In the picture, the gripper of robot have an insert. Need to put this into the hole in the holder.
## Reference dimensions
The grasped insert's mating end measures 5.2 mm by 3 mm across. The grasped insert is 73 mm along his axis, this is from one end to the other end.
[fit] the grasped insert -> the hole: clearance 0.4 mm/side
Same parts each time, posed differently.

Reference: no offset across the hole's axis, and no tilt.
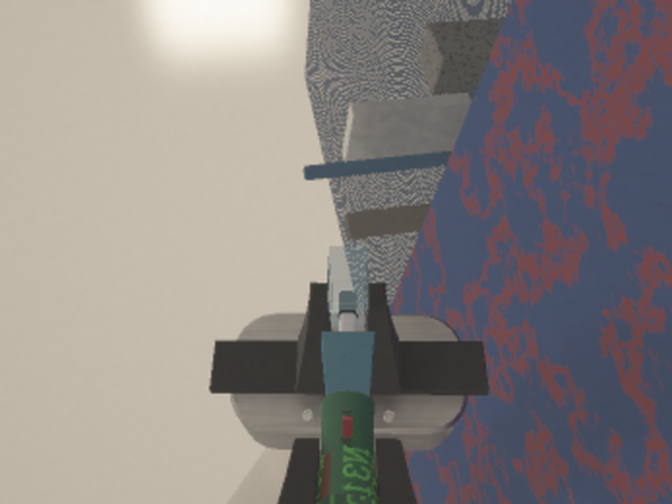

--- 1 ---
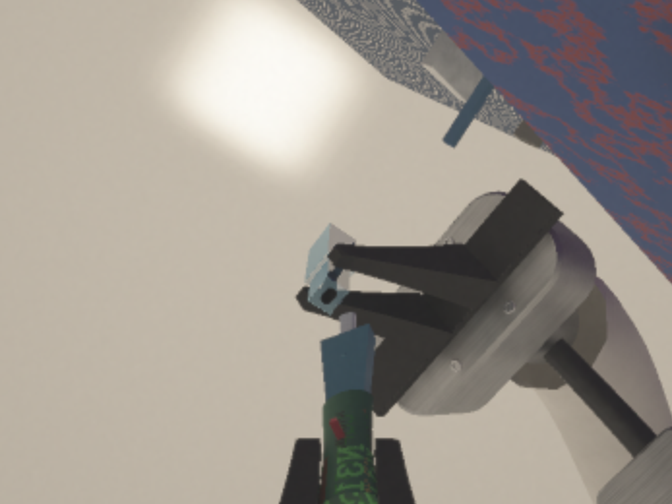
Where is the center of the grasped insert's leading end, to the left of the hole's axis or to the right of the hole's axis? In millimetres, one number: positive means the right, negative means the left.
6.2

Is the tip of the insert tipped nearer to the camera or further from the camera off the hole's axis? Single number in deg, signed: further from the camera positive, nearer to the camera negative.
0
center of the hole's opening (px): x=328, y=296
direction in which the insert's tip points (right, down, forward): [0.02, -0.29, 0.96]

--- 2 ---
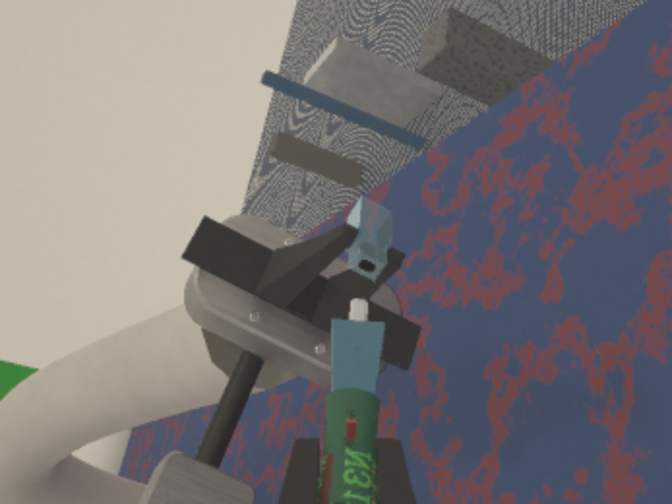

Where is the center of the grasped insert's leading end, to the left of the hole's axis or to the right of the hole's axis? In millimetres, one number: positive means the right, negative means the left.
-1.9

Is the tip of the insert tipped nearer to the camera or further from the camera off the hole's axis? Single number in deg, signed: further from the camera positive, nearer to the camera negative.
0
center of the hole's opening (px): x=367, y=266
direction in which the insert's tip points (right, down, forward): [0.08, -0.38, 0.92]

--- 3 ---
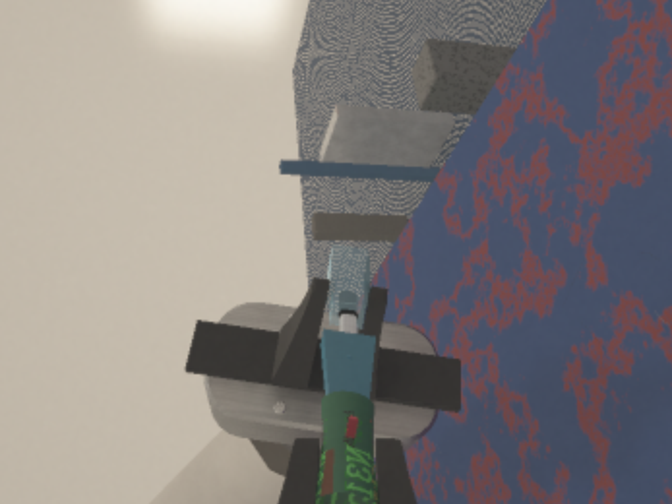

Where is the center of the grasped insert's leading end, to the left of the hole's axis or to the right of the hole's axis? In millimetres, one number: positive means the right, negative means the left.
0.1

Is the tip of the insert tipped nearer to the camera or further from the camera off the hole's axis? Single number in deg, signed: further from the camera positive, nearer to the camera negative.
0
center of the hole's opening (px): x=348, y=315
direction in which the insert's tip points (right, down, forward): [0.03, -0.28, 0.96]

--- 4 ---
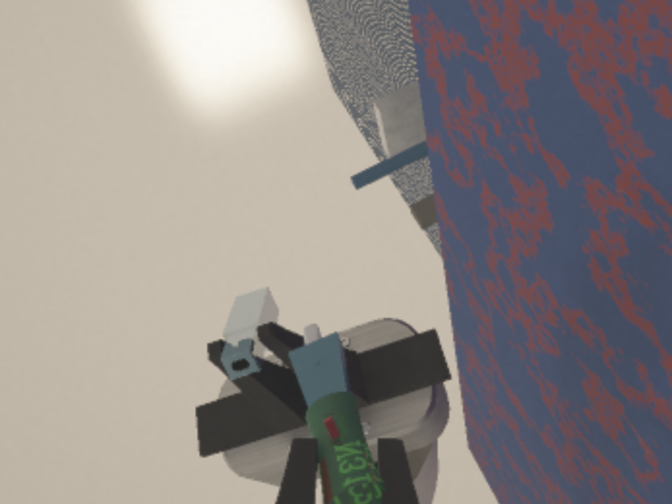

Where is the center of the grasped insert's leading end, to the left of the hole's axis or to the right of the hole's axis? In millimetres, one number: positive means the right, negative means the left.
19.7

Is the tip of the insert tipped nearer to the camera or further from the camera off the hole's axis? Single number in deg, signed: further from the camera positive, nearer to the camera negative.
6
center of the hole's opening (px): x=240, y=365
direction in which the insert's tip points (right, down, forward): [-0.16, -0.22, 0.96]

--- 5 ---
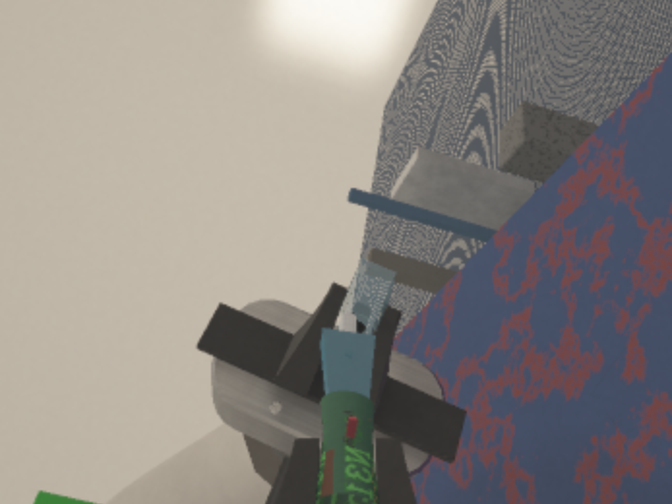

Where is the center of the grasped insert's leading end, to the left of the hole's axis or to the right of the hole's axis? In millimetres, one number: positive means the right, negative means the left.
-3.4

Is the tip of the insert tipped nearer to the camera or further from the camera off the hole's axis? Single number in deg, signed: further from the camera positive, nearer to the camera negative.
-1
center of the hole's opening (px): x=356, y=326
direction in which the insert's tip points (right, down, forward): [0.02, -0.29, 0.96]
